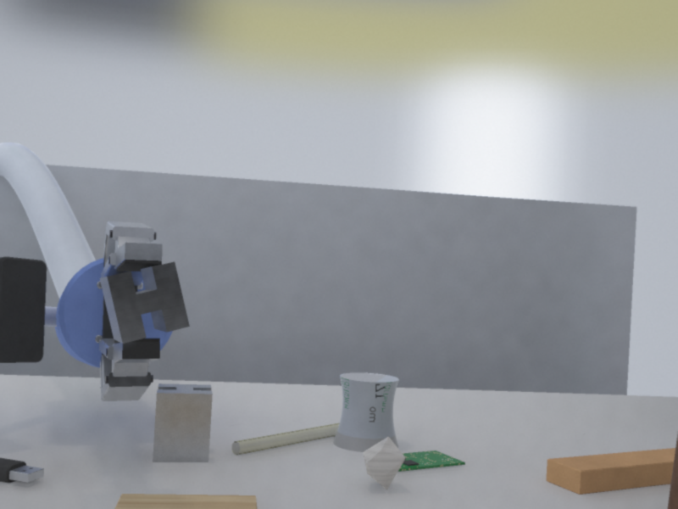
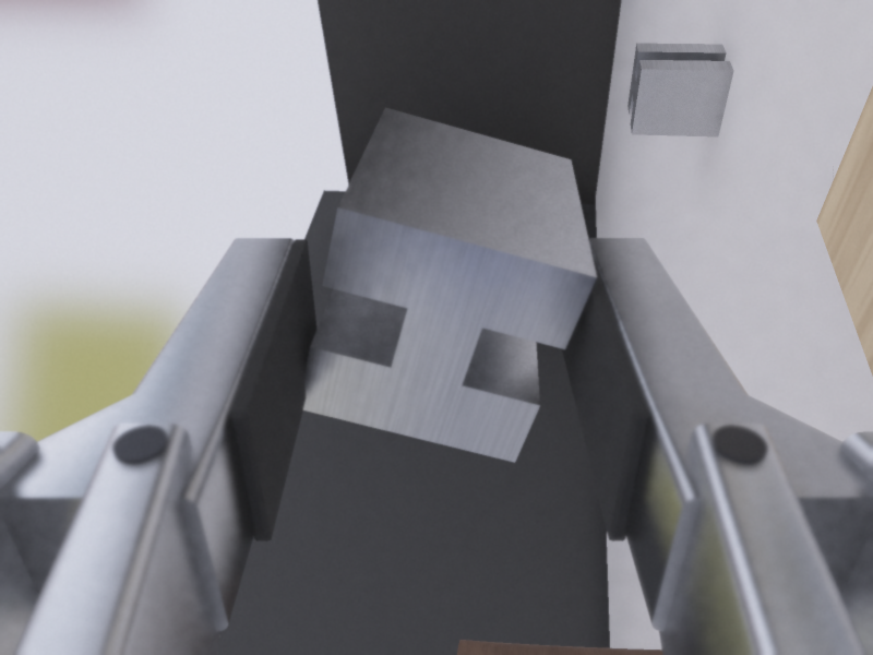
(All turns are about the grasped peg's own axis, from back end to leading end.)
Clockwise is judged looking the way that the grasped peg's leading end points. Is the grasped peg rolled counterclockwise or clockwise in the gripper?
Clockwise

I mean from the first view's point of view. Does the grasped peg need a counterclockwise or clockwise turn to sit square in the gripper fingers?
Clockwise

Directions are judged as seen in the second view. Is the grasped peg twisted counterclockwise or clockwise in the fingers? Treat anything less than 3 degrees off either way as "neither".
Clockwise

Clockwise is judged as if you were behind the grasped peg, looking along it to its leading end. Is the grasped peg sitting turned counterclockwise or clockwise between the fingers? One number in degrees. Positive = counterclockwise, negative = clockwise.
-15
